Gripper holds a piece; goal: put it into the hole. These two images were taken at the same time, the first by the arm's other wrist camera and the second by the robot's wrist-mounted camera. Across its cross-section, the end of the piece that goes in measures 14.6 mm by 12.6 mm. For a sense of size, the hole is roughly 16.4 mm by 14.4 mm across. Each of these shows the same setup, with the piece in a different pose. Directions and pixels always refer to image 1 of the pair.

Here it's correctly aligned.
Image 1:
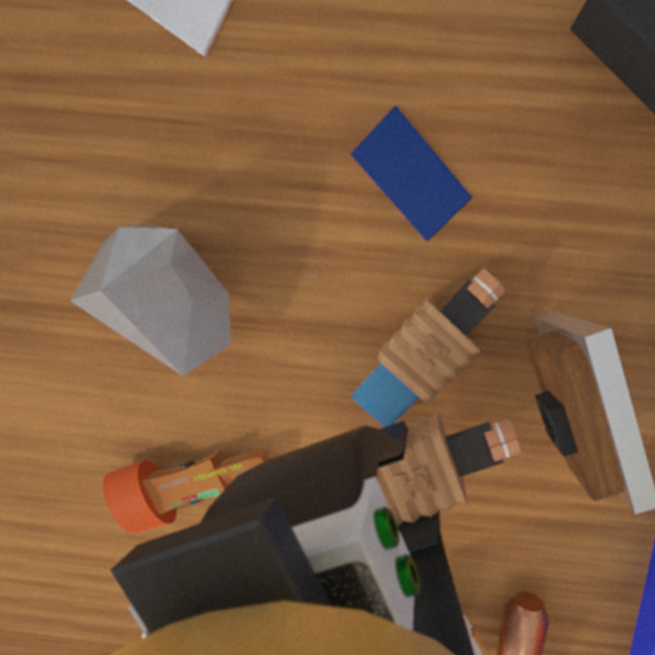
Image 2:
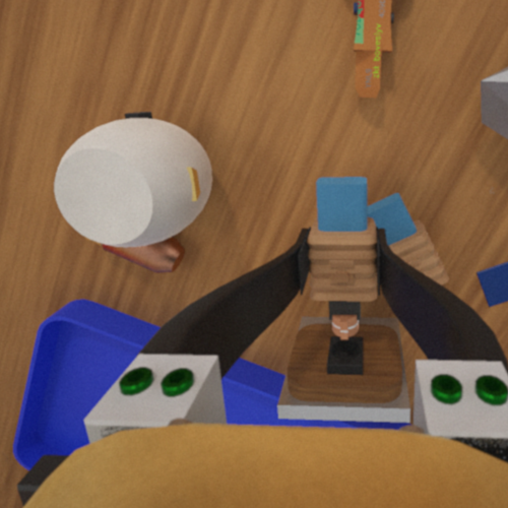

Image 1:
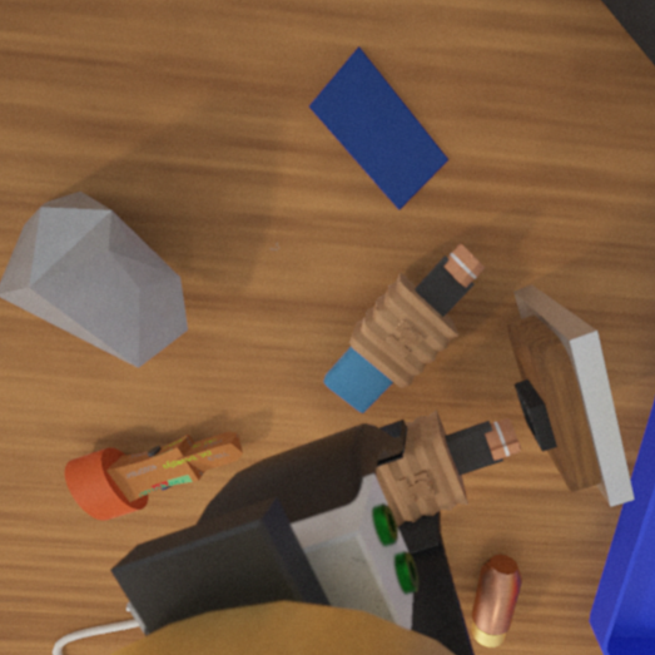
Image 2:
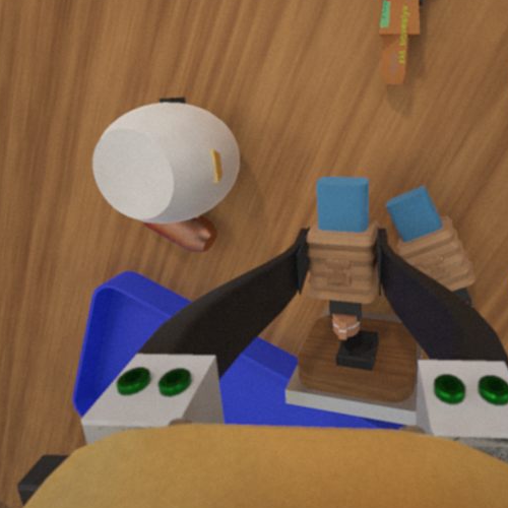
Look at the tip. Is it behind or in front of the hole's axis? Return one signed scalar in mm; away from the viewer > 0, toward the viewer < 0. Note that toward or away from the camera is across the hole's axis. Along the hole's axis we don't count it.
4.9

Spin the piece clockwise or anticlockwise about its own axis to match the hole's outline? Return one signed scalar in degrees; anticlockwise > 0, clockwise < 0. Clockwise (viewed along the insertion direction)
-1

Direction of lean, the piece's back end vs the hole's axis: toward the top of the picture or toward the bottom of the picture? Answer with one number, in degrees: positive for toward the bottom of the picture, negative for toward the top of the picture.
0

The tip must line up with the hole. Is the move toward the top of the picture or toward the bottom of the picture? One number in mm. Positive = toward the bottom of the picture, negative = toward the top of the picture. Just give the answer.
-4.4

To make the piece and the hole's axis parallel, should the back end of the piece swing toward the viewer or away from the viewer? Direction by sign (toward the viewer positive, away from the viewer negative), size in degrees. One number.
0

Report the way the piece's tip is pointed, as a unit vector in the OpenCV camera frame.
[0.93, -0.34, -0.14]

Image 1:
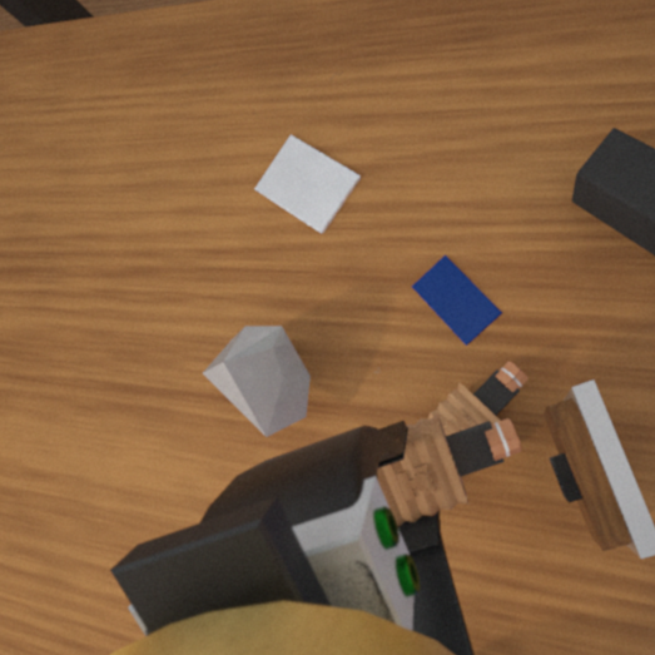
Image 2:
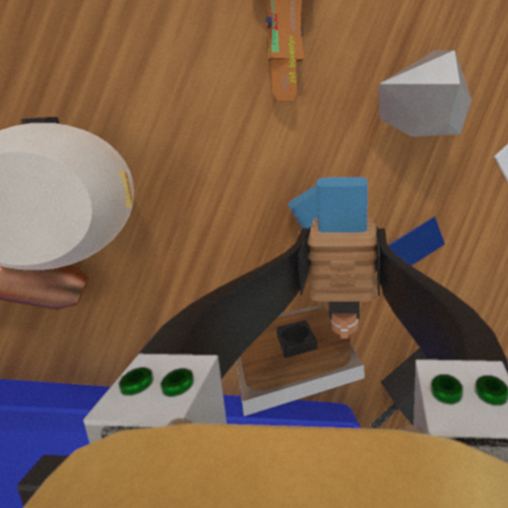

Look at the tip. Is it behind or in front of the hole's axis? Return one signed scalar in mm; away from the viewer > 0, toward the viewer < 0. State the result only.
-19.9

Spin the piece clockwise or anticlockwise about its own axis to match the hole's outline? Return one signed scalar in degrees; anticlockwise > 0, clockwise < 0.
22

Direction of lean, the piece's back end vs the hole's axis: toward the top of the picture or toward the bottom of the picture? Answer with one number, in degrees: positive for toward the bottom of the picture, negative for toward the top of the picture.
1

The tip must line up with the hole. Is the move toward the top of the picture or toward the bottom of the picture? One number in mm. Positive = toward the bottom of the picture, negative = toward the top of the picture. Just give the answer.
20.1

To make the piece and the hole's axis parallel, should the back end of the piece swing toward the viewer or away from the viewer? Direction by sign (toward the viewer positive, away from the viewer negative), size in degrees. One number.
-6

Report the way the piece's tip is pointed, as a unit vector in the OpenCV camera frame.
[0.94, -0.34, -0.10]

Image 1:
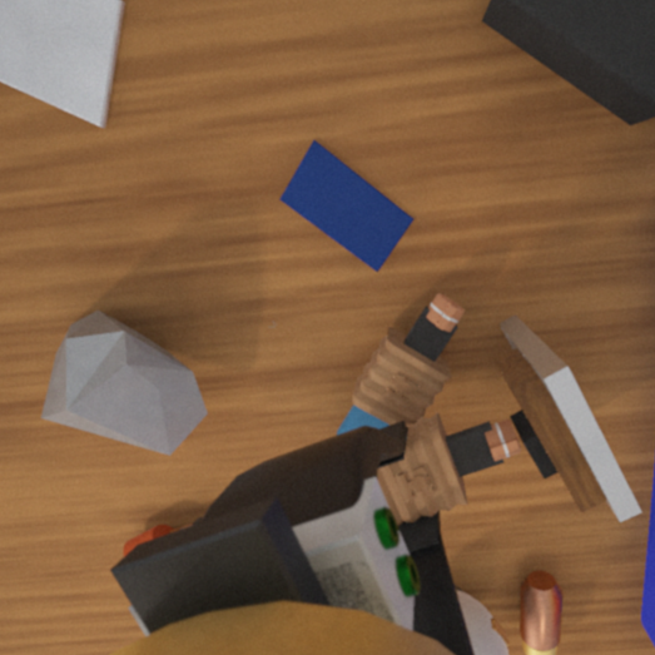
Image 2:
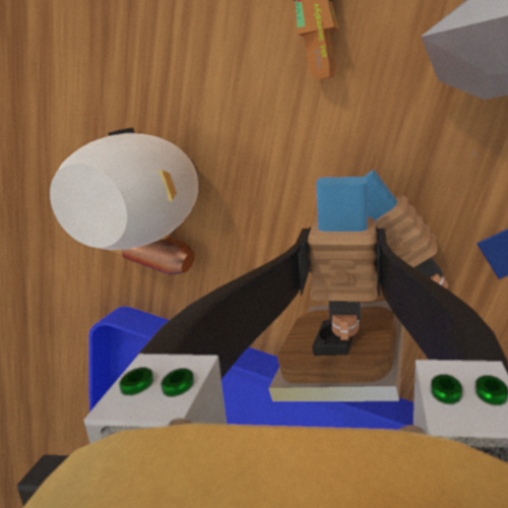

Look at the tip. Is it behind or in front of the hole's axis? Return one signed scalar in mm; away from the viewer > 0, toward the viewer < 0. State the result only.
-3.7

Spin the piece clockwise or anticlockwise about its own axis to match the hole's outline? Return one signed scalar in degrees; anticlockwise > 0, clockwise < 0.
-8

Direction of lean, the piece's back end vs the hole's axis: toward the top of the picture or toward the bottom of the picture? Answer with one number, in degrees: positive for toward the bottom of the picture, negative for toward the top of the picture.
-9

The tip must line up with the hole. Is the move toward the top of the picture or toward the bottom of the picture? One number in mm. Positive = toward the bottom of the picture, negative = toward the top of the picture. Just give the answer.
5.1

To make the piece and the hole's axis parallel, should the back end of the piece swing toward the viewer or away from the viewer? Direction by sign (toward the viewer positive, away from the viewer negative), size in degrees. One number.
-5

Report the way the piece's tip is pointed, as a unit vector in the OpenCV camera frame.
[0.93, -0.33, -0.14]
